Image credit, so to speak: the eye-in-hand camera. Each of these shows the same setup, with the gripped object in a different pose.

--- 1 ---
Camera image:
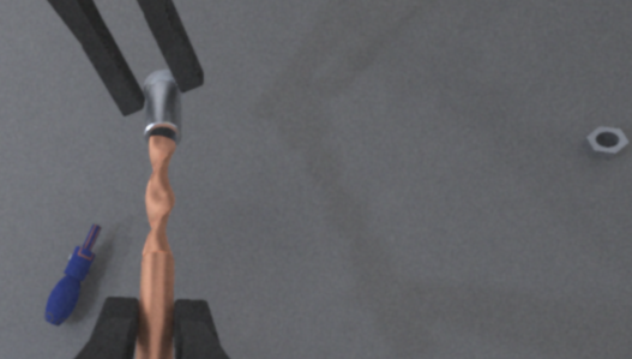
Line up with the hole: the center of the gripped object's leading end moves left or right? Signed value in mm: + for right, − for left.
0
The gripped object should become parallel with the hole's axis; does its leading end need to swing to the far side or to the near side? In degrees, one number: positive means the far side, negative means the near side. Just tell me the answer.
0.0
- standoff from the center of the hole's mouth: 2 mm

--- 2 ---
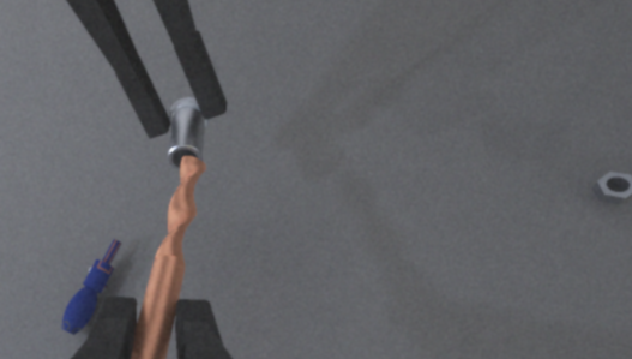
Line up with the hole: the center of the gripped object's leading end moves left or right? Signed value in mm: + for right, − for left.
-4
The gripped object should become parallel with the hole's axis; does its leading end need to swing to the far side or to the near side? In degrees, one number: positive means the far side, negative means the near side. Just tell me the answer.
-4.4
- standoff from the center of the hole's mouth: 4 mm

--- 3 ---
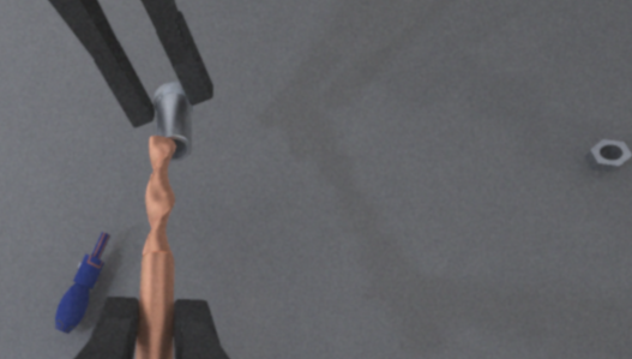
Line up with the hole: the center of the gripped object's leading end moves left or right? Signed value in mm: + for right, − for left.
4
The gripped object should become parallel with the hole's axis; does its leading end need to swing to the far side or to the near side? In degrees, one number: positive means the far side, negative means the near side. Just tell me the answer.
0.0
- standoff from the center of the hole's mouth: 1 mm

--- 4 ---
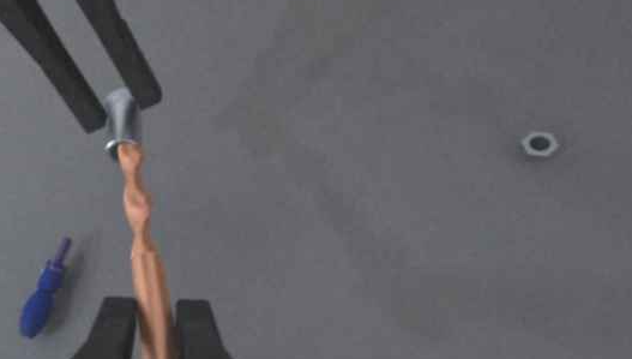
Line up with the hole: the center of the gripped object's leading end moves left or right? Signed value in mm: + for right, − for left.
-3
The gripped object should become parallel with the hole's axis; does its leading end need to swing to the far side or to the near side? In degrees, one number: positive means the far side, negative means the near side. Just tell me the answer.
-2.6
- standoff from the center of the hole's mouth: 3 mm

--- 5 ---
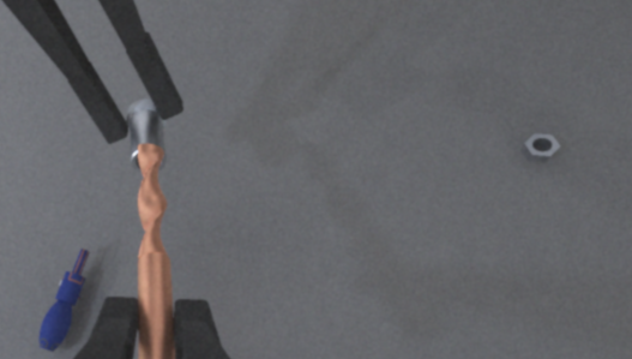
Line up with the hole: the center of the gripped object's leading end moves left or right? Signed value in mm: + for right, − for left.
-1
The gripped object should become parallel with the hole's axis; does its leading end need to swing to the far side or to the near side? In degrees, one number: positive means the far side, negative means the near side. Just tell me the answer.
-0.1
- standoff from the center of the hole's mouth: 3 mm

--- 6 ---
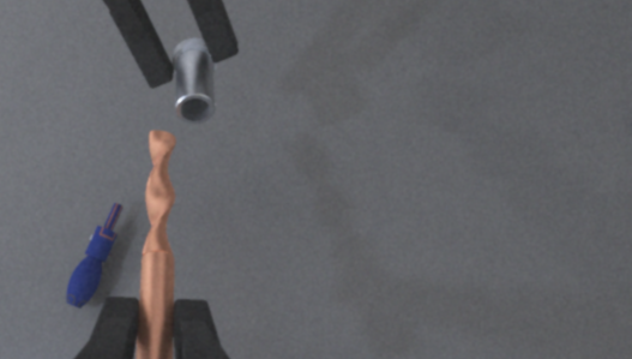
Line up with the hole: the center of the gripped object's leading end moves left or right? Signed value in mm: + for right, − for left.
11
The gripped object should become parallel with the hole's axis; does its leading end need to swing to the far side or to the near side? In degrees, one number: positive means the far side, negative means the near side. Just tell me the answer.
0.0
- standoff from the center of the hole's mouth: 4 mm

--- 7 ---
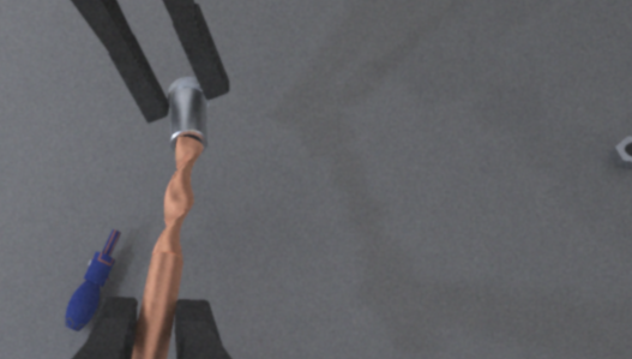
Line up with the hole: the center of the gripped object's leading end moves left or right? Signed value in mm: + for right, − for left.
-1
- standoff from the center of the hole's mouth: 1 mm

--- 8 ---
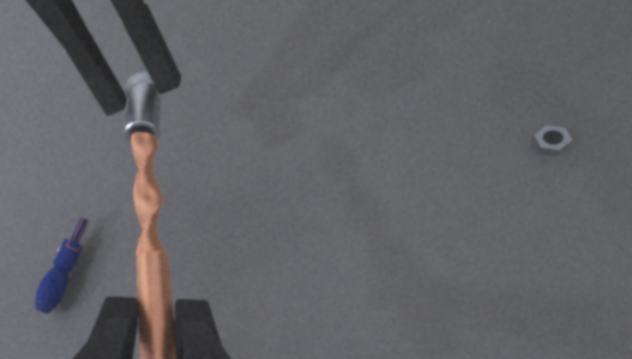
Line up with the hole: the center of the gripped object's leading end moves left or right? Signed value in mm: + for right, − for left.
-1
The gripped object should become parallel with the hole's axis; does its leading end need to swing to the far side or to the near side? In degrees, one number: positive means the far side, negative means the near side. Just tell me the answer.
1.2
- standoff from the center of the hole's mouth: 12 mm
